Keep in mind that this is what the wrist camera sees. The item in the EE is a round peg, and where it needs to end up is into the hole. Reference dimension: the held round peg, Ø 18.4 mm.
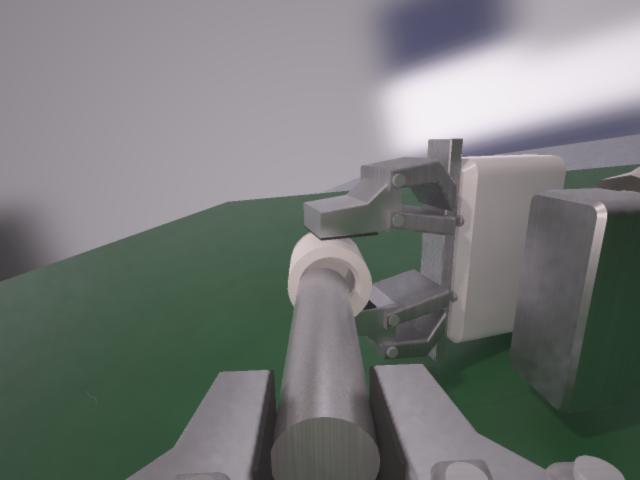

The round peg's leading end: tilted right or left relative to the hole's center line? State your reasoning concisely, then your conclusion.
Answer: Leading end at (323, 292)
50 mm back along its center line: (323, 385)
If it were straight, that would be at (333, 384)
The difference has a component of 9.7 px left
At about 4.56 px/mm, that's 9.7 / 4.56 = 2.1 mm
Its tail end leans asin(2.1 / 50) = 2° that way, so its leading end points right
Answer: Right
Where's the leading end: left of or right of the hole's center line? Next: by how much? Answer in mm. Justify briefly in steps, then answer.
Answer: Leading end at (323, 292), hole at (330, 286)
Gap along the axis ≈ 0.5 mm
Pushed straight in, it lands at (322, 291)
Its miss has a component of 7.7 px left
Scale that way ≈ 2.82 px/mm
Offset = 7.7 / 2.82 = 2.7 mm
Answer: 2.7 mm left
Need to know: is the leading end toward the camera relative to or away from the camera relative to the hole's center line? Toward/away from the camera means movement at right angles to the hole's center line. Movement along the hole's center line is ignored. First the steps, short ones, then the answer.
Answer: Leading end at (323, 292), hole at (330, 286)
Gap along the axis ≈ 0.5 mm
Pushed straight in, it lands at (322, 291)
Its miss has a component of 3.7 px away from the camera
Scale that way ≈ 2.61 px/mm
Offset = 3.7 / 2.61 = 1.4 mm
Answer: Away
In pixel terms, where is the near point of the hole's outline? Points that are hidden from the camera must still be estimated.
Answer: (326, 262)
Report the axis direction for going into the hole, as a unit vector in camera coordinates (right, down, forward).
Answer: [-0.04, -0.26, 0.96]
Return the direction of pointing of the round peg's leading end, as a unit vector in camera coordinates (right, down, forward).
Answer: [0.00, -0.27, 0.96]
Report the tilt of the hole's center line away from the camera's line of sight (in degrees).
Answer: 23
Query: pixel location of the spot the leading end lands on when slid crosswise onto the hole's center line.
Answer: (330, 287)
